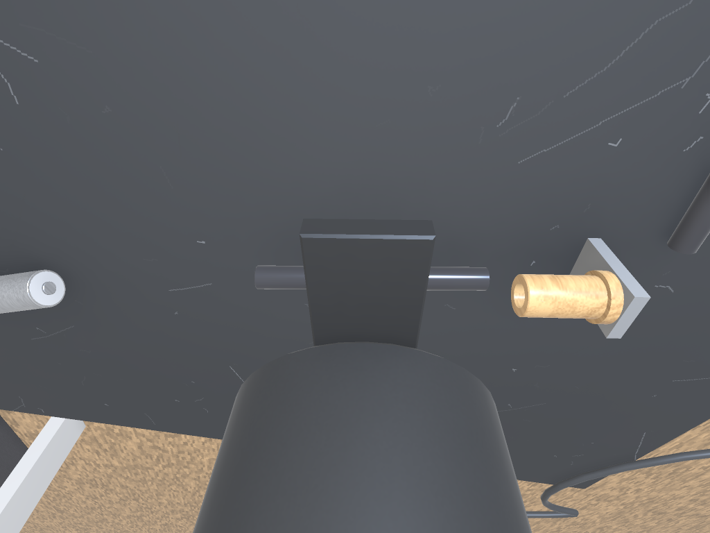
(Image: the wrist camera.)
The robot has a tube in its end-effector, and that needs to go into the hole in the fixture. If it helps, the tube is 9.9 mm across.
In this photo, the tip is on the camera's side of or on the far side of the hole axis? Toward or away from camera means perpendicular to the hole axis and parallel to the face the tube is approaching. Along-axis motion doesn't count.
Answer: Far side
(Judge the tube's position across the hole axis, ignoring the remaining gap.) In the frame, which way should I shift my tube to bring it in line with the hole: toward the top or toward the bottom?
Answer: bottom
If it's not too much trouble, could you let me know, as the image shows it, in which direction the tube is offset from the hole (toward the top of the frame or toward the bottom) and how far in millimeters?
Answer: Toward the top of the frame, 6.5 mm
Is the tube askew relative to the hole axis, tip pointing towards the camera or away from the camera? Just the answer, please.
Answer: Away
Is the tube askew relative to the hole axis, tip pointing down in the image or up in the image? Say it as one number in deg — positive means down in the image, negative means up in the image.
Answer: -1
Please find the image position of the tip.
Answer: (485, 278)
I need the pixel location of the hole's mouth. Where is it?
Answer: (519, 295)
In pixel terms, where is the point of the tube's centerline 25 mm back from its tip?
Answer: (425, 278)
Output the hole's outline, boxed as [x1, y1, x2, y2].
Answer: [513, 282, 524, 308]
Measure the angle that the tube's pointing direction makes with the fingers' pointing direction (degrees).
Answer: 88
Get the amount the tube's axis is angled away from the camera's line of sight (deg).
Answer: 69
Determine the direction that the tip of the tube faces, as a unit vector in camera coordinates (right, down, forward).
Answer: [1.00, 0.01, 0.01]
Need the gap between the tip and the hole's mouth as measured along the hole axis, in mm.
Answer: 11.3
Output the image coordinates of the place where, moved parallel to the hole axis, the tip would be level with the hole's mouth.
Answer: (512, 279)
